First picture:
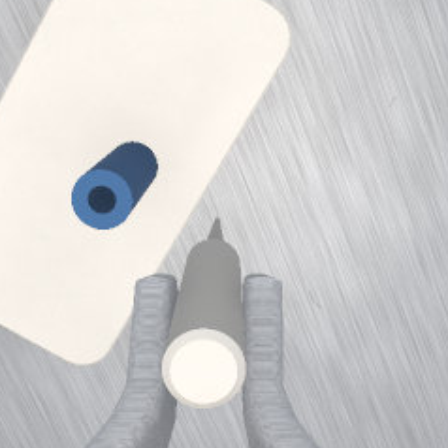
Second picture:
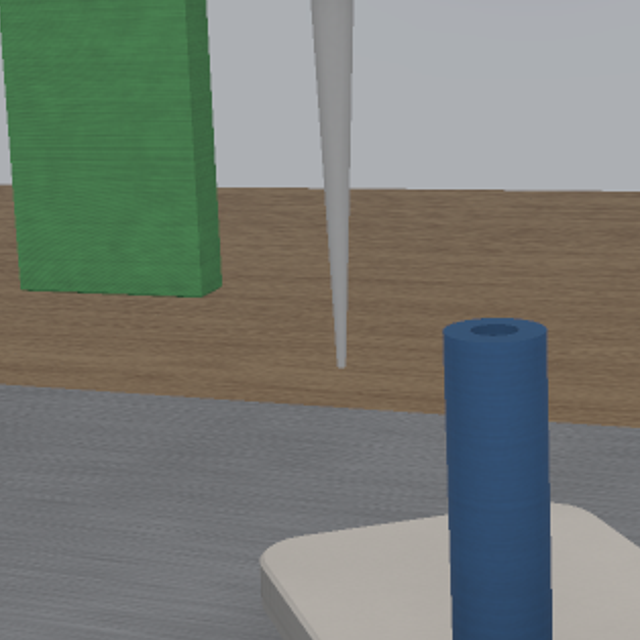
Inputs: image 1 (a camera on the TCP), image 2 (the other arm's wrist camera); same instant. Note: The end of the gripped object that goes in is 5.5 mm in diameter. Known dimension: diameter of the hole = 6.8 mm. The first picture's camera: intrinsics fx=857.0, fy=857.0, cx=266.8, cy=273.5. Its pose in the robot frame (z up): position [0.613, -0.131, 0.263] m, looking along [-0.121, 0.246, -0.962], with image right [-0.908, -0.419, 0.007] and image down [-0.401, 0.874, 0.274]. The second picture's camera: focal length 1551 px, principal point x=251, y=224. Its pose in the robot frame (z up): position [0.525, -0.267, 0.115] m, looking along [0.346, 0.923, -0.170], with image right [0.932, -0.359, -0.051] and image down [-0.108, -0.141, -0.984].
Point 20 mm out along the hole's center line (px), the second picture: x=491, y=189
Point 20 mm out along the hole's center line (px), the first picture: x=85, y=217
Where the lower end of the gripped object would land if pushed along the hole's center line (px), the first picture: x=217, y=219
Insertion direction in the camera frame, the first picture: [-0.01, -0.27, 0.96]
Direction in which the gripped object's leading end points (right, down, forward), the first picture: [-0.04, -0.22, 0.97]
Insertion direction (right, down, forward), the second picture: [0.05, 0.98, 0.17]
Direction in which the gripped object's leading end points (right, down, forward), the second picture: [0.04, 0.97, 0.23]
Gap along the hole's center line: 0.02 cm
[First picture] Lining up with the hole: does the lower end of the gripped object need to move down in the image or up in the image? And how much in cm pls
Up, 0.49 cm
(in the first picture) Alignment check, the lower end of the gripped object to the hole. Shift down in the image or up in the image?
Up
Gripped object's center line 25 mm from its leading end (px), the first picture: x=215, y=239
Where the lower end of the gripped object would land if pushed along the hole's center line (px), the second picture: x=341, y=367
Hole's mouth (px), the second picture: x=494, y=329
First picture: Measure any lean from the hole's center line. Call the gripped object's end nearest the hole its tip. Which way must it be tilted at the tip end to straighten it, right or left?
right
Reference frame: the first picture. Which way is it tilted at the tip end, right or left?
left
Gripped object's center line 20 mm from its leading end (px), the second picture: x=337, y=217
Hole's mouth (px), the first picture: x=101, y=199
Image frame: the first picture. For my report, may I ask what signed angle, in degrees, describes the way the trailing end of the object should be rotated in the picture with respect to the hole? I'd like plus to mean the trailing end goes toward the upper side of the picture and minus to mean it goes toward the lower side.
-3°
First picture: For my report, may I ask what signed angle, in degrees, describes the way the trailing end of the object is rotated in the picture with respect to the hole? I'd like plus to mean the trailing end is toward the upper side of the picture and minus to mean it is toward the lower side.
+3°
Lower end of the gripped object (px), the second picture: x=341, y=366
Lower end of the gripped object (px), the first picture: x=217, y=220
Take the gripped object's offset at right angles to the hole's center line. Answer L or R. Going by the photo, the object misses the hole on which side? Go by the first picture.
R
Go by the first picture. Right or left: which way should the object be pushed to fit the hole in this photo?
It should be pushed to the left.
